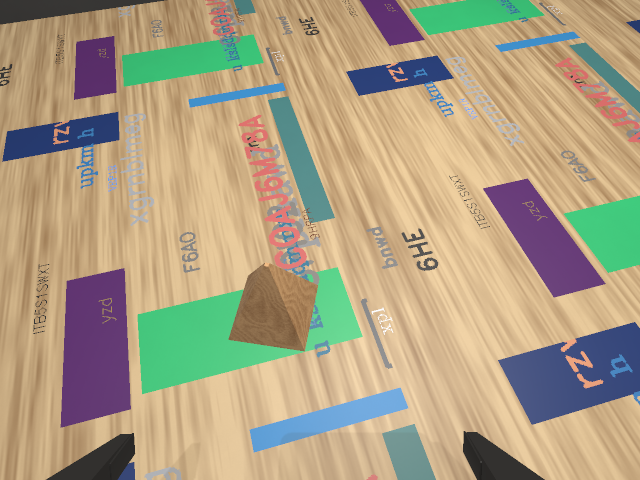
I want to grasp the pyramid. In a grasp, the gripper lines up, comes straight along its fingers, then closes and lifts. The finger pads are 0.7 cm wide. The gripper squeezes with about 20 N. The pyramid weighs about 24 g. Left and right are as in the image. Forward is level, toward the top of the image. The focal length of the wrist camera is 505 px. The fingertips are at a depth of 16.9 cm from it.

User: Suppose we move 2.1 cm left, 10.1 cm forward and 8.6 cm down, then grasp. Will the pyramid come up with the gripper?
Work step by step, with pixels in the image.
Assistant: Open fingertips: [182, 309] and [367, 307]
Their height above the table: 1.5 cm
Way in: clear.
The fingers overlap it by 1.3 cm from their tips.
Width at the pads: 3.5 cm
Once gripped, the pads press on it about 25° from head-on.
Weight: about 24 g
Center of mass: [272, 300]
The pads can hold that.
Answer: Yes
